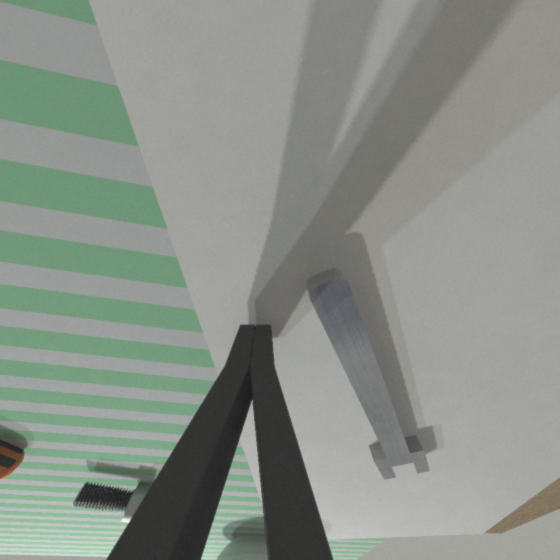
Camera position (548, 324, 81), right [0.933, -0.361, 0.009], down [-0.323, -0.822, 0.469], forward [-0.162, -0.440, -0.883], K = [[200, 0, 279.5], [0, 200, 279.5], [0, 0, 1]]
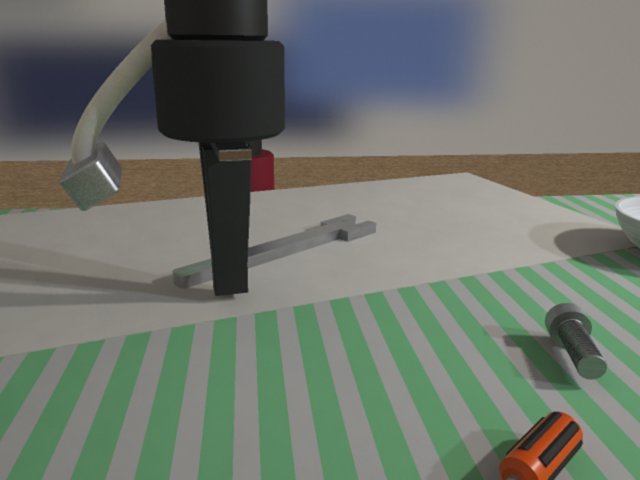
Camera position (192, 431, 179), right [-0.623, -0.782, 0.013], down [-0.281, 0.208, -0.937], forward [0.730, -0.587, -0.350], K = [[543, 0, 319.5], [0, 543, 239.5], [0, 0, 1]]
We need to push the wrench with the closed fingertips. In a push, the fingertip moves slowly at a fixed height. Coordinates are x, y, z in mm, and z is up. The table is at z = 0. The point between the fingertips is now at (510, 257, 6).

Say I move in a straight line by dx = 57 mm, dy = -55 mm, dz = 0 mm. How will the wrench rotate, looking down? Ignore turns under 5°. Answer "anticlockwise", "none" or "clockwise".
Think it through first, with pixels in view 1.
The push goes from (256, 342) to (383, 380).
In view 1, it goes mostly right.
The center of mass is at (380, 412).
The push's line passes above the center of mass.
Pushing right, above the center of mass, turns it clockwise.
Answer: clockwise

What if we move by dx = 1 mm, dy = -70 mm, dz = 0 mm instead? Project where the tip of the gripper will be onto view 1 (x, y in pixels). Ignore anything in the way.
(300, 414)
